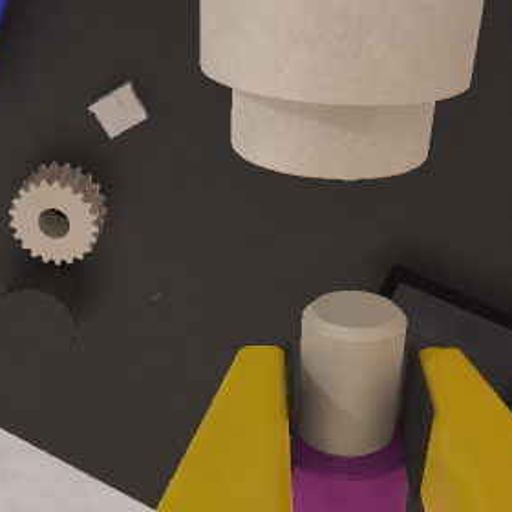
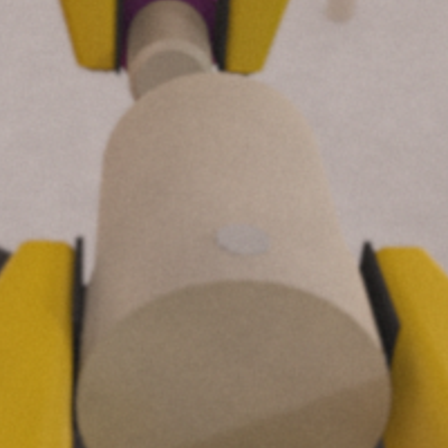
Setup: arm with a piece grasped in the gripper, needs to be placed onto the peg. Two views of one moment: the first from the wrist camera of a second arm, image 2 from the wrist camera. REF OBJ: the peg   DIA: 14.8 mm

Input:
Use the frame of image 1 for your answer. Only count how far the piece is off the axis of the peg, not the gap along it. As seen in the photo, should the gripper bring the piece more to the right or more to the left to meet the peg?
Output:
It should bring it more to the right.
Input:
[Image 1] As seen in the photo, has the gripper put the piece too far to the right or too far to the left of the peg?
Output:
It has put it too far to the left.
